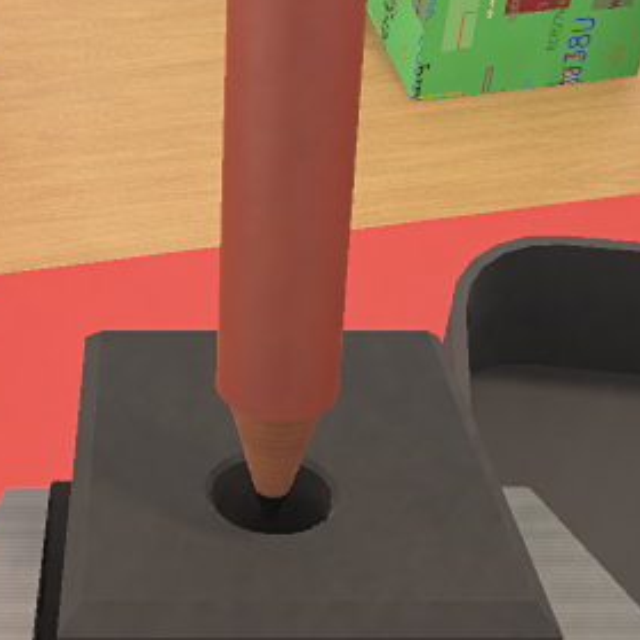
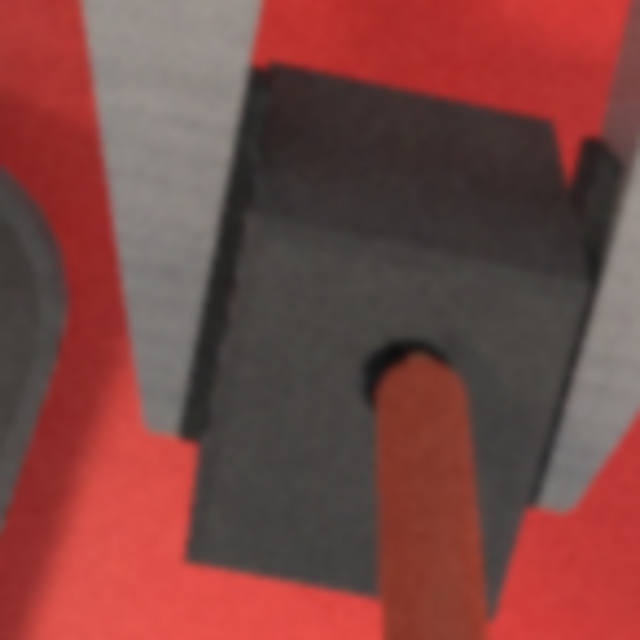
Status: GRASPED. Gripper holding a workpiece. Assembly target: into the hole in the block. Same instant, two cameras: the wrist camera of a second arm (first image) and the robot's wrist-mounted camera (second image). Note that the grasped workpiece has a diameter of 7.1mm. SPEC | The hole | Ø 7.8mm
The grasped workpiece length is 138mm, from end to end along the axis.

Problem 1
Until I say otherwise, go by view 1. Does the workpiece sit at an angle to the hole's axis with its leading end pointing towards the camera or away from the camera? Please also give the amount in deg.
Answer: 0.0 degrees
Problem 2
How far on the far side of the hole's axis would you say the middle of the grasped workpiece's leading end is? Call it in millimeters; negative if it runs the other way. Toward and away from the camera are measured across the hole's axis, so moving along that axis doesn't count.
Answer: -3
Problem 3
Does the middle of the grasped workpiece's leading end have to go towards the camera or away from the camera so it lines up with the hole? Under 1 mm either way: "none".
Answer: away
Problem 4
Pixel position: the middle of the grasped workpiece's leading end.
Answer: (270, 517)
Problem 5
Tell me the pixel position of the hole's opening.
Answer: (271, 490)
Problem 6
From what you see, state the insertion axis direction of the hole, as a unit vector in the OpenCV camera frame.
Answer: [0.00, 0.92, 0.40]
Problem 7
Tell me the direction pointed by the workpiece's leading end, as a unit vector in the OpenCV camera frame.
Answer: [0.00, 0.92, 0.40]
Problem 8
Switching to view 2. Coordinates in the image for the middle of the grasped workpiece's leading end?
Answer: (418, 354)
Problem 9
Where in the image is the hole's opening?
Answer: (406, 384)
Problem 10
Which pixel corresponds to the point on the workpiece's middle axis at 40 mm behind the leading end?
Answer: (431, 586)
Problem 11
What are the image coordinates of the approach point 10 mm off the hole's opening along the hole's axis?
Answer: (409, 435)
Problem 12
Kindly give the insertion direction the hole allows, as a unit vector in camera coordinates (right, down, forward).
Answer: [0.01, -0.54, 0.84]
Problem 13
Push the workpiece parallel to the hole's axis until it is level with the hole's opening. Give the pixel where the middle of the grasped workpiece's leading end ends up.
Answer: (418, 353)
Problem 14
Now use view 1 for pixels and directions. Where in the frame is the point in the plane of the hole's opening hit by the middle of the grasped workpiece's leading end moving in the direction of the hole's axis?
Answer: (270, 519)
